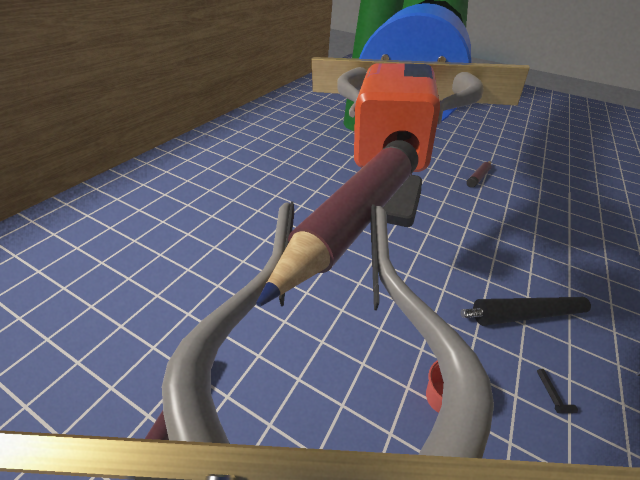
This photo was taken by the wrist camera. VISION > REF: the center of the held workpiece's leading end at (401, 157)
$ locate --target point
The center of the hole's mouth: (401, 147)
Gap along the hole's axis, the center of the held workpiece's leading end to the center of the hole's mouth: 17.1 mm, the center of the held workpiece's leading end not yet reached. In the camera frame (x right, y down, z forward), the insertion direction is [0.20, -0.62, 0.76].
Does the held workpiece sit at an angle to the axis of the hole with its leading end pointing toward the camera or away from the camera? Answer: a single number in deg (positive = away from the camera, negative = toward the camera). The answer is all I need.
3
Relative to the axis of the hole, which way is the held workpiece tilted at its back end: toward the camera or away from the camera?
Toward
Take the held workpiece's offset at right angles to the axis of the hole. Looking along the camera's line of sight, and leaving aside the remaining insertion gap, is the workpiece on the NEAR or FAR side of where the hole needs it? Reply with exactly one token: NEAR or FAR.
NEAR
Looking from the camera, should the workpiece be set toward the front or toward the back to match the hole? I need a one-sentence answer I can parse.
It should be set toward the back.
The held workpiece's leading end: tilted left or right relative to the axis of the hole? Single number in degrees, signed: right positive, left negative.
20
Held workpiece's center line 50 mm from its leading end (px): (338, 221)
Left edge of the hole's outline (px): (382, 147)
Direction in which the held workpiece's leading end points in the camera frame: [0.53, -0.53, 0.66]
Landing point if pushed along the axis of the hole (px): (402, 139)
